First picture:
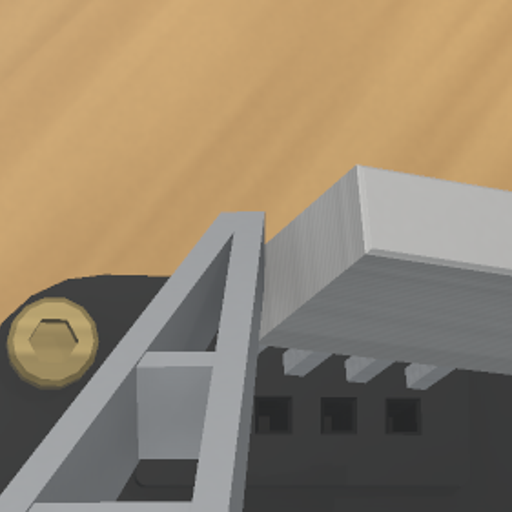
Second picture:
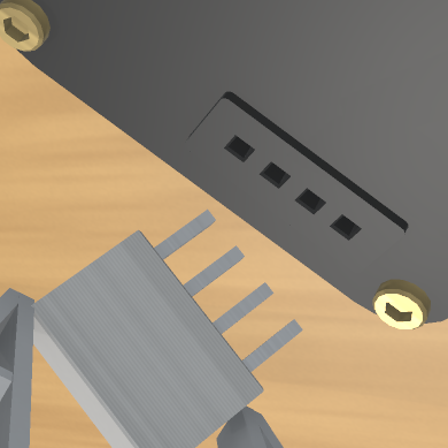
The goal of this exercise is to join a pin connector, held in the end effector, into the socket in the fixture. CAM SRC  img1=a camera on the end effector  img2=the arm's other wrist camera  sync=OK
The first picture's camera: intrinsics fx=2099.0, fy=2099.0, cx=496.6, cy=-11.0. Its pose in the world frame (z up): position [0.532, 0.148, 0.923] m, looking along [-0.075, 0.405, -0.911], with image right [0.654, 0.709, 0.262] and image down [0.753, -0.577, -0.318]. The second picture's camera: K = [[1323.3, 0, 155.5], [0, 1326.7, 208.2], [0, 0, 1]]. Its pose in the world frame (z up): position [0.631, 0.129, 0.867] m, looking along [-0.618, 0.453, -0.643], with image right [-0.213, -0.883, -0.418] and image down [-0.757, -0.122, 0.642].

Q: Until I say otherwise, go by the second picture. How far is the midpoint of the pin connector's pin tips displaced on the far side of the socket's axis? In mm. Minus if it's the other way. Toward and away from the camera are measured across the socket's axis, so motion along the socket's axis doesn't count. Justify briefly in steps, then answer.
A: The second picture: leading end at (252, 271), socket at (292, 188)
The first picture: leading end at (324, 368), socket at (306, 415)
Let g be the gap along the axis, d the offset away from the second picture's camera, and s the offset to the right in the second picture
s ≈ 0.6 mm
In the second picture it looks 10.1 mm out along the axis: 0.72 g + 0.69 d = 10.1
In the first picture it looks -1.9 mm across the axis (down is positive): -0.91 d - 0.43 s = -1.9
Solving: g = 12.3 mm, d = 1.8 mm
Answer: 1.8
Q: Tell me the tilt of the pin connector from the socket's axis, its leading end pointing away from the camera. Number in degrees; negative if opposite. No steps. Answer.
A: -10
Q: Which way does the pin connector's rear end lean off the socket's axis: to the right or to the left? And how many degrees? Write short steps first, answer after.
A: Leading end at (252, 271)
20 mm back along its center line: (116, 375)
If it were straight, that would be at (178, 406)
The difference has a component of 70.2 px to the left
At about 9.86 px/mm, that's 70.2 / 9.86 = 7.1 mm
Its rear end leans asin(7.1 / 20) = 21° that way, so its leading end points to the right
Answer: 21° left
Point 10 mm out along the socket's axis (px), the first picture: (331, 397)
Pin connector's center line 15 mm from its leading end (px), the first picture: (433, 286)
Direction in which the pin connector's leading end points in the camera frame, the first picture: [-0.54, 0.49, 0.68]
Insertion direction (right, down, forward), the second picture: [0.42, -0.64, 0.64]
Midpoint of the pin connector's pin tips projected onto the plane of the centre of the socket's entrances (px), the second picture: (291, 200)
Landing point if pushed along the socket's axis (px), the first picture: (294, 393)
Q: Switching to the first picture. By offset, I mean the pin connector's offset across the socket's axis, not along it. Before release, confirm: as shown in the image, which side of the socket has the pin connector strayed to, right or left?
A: Left
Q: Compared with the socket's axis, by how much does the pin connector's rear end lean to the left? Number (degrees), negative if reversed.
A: -18
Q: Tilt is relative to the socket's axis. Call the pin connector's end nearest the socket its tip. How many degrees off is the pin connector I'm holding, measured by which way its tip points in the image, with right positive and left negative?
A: -18°
